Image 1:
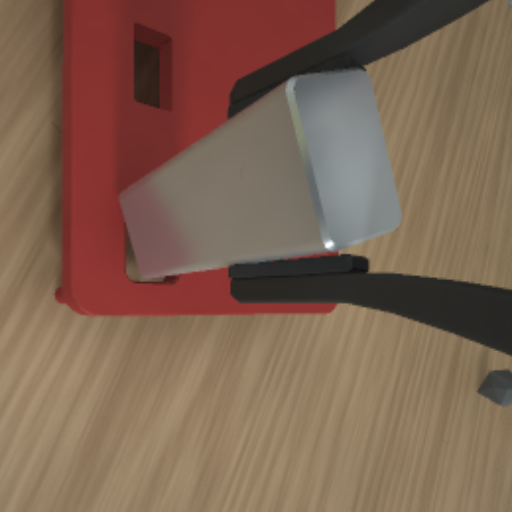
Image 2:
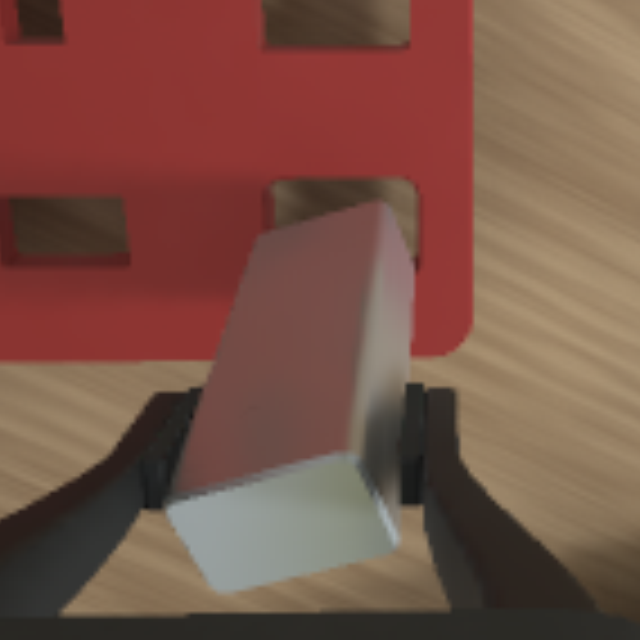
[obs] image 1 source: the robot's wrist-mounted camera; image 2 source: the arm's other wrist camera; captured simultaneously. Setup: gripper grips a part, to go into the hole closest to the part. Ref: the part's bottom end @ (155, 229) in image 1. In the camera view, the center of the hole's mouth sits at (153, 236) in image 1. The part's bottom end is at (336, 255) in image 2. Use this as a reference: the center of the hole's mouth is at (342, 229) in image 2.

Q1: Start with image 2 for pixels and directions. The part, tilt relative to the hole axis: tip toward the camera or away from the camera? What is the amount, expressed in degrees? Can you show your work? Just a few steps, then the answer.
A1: If it were straight, the part would be seen about 23° from end-on
It's seen about 32° from end-on
Its back end leans 32 - 23 = 9° away from the camera, so its tip points toward the camera
So: toward, 9 degrees
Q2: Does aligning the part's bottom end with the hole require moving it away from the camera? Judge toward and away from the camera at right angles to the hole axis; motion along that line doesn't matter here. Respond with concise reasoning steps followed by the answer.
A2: Image 2: tip at (336, 255), hole at (342, 229)
Image 1: tip at (155, 229), hole at (153, 236)
Let g be the gap along the axis, d the offset away from image 2's camera, and s the offset to the right in image 2
s ≈ 0.1 mm
In image 2 it looks 4.1 mm out along the axis: 0.37 g + 0.93 d = 4.1
In image 1 it looks 0.6 mm out along the axis: 0.59 g - 0.67 d - 0.44 s = 0.6
Solving: g = 4.2 mm, d = 2.7 mm
So: no
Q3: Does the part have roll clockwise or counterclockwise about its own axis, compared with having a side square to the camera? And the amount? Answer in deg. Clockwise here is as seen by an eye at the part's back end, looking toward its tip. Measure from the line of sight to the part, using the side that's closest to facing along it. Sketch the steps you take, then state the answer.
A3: Across its tip, its midline runs from (273, 273) to (399, 237)
Square to the camera, that would run from (269, 242) to (402, 267)
So it's rolled about 31° counterclockwise
So: counterclockwise, 31 degrees
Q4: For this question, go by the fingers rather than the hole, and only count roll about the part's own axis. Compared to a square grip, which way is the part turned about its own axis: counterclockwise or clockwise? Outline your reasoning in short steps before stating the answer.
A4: Across its tip, its midline runs from (273, 273) to (399, 237)
Square in the fingers, that would run from (268, 256) to (403, 254)
So it's rolled about 17° counterclockwise
So: counterclockwise
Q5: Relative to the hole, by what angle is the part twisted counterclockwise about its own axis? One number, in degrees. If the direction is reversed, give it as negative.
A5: +17
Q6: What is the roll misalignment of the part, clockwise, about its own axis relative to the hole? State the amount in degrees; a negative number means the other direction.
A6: -17
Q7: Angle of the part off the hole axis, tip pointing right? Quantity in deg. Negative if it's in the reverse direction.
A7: -2
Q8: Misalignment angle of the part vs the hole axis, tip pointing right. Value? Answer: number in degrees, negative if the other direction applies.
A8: -2
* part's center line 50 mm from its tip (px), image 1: (324, 165)
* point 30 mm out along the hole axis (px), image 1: (243, 214)
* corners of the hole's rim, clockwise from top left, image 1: (127, 187), (178, 195), (179, 282), (127, 280)
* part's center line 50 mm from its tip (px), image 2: (287, 500)
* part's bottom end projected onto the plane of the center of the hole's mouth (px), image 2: (339, 245)
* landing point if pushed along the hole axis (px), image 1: (145, 232)
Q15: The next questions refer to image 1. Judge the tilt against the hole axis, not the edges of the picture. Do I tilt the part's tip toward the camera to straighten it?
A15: Yes.
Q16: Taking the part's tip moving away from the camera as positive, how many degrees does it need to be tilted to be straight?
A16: -8°
